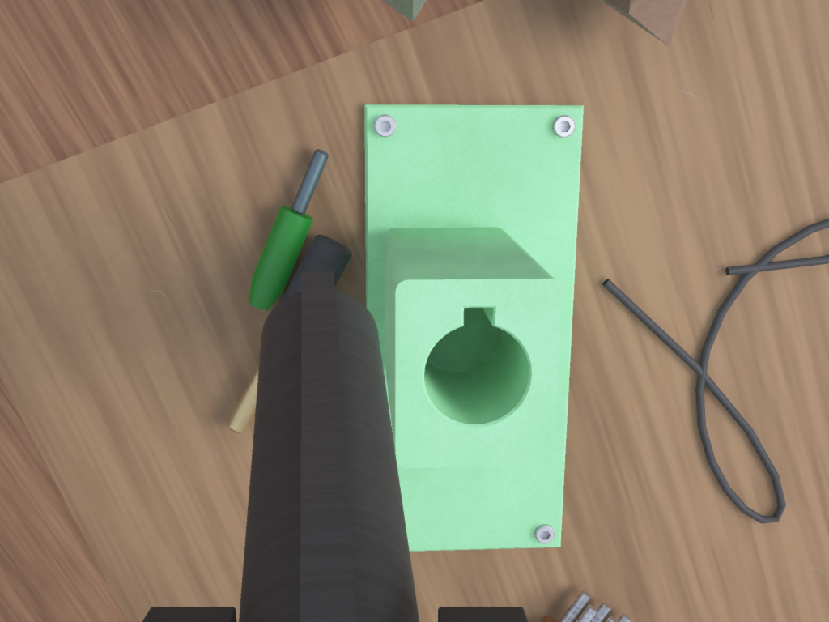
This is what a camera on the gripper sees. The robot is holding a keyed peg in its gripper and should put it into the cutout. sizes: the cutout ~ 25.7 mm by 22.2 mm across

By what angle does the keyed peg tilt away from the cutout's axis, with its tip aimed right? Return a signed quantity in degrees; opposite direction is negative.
0
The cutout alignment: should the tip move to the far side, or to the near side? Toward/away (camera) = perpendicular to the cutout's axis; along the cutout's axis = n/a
Far side
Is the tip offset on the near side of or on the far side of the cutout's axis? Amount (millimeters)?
Near side, 17.8 mm
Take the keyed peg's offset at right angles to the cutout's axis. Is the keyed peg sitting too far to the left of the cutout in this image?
Yes
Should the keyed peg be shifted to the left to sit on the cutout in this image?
No
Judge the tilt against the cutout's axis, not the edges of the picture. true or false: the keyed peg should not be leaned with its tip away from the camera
false
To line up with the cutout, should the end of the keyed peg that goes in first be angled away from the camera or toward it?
away
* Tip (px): (320, 340)
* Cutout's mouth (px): (477, 375)
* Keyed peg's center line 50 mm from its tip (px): (326, 527)
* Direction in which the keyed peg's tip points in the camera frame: [-0.11, -0.50, 0.86]
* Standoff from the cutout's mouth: 15.5 mm
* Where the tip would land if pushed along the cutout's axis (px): (323, 319)
